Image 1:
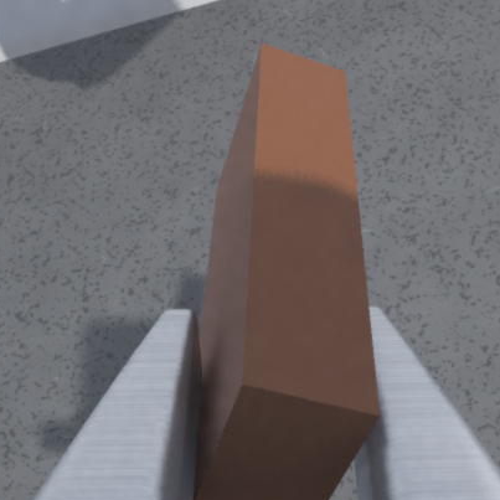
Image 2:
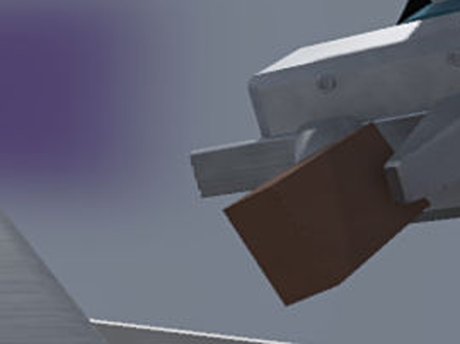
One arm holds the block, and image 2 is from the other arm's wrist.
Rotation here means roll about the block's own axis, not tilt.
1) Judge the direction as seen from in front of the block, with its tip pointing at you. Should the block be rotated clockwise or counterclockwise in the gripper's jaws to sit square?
clockwise
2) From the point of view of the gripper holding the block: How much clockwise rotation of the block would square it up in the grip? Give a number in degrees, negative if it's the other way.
-18
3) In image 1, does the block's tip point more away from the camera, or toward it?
away
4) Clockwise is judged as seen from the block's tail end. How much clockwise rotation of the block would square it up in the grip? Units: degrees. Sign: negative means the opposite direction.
-18
